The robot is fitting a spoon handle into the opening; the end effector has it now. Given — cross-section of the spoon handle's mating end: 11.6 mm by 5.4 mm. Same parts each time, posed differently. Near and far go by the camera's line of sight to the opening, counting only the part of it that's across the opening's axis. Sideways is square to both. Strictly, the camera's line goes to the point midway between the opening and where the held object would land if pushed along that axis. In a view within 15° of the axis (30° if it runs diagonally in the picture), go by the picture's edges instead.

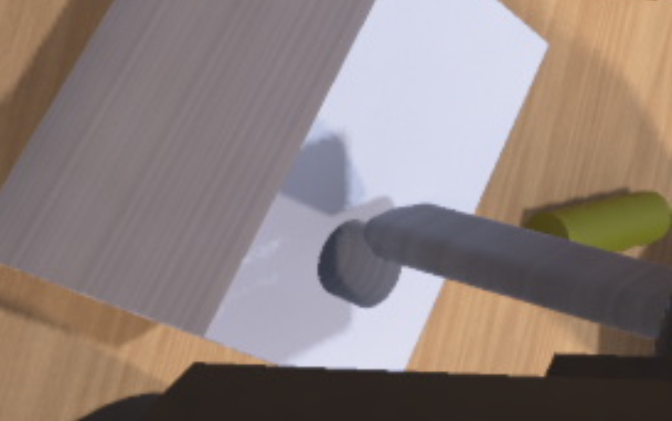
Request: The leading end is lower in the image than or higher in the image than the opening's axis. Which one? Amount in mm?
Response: higher, 5.6 mm
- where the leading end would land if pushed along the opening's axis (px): (368, 220)

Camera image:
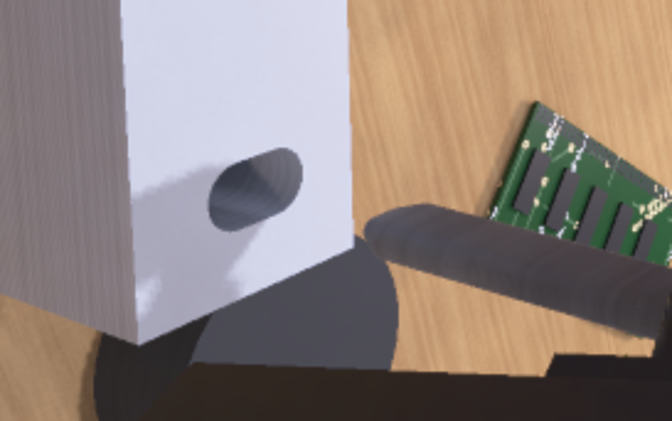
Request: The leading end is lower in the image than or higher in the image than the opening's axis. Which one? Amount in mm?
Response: 0.0 mm
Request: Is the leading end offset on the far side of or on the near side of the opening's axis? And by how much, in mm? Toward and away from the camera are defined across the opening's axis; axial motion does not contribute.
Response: 0.0 mm
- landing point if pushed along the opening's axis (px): (257, 189)

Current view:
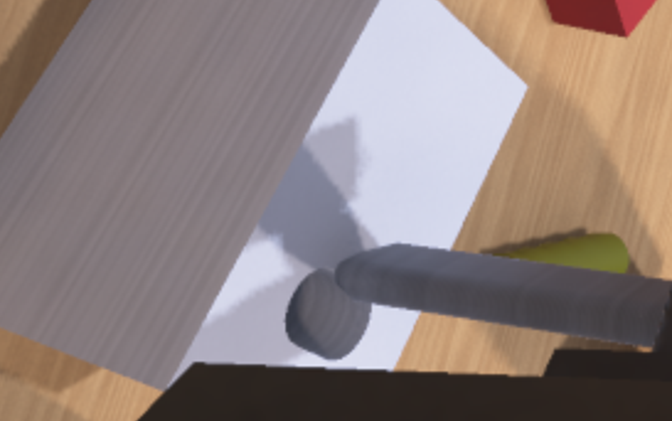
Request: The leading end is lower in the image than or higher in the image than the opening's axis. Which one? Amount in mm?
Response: higher, 6.2 mm
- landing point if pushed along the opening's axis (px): (348, 266)

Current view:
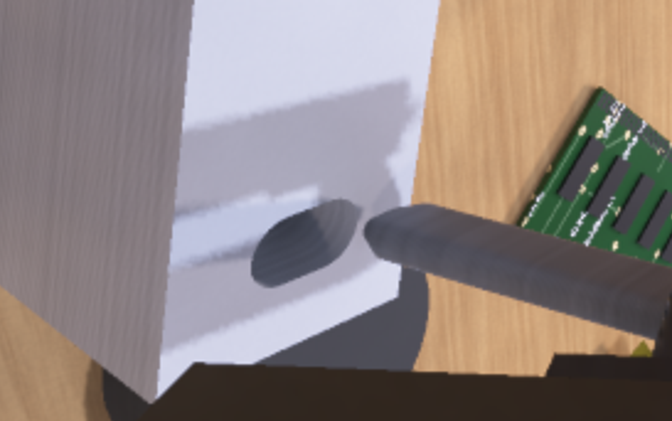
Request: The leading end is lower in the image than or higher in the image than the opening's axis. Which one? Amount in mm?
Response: higher, 6.8 mm
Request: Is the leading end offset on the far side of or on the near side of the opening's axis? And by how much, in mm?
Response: far side, 7.5 mm
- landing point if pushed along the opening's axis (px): (370, 216)

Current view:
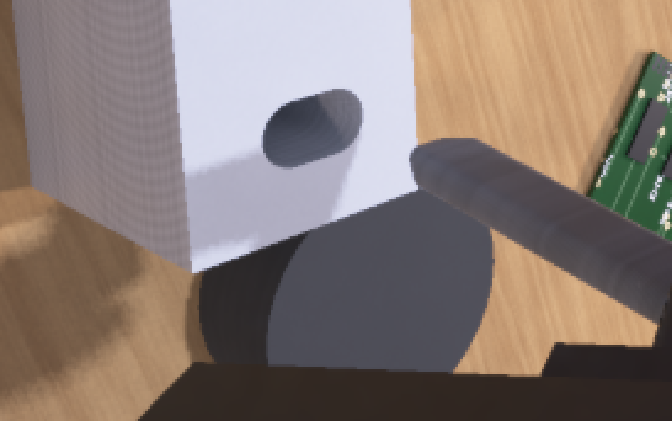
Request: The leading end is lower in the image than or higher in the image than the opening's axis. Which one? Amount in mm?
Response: higher, 2.5 mm
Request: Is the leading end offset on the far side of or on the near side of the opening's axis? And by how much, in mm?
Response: far side, 3.8 mm
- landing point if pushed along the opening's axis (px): (341, 119)

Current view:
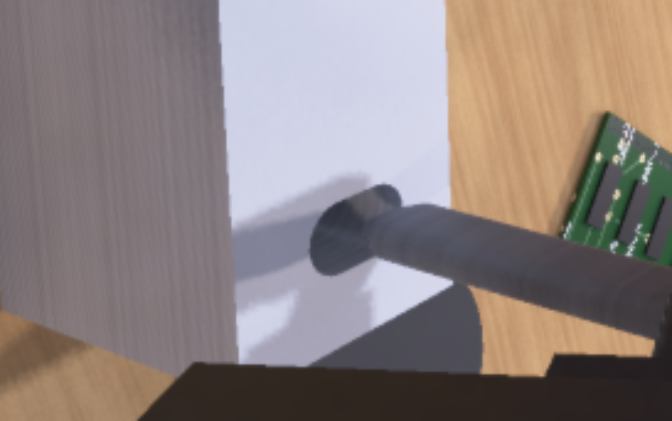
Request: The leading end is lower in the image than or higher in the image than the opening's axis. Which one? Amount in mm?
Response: higher, 1.4 mm
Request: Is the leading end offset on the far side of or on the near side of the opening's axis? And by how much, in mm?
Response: far side, 2.2 mm
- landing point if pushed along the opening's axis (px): (373, 221)

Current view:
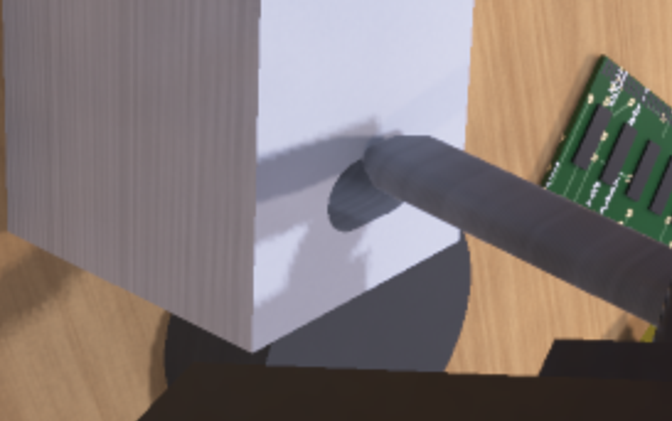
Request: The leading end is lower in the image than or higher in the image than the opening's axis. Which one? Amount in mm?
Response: higher, 4.5 mm
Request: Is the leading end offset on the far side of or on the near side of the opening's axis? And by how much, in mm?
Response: near side, 2.9 mm
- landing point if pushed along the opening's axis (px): (377, 149)

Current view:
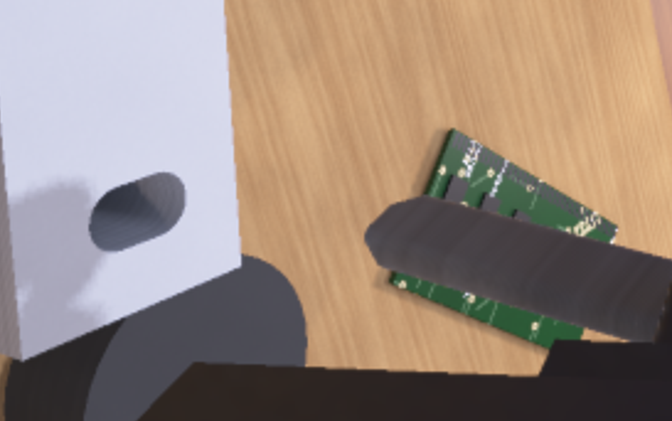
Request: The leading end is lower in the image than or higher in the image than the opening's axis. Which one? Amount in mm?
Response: higher, 5.6 mm
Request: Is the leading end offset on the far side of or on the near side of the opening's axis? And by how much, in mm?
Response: near side, 2.8 mm
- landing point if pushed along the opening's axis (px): (137, 170)
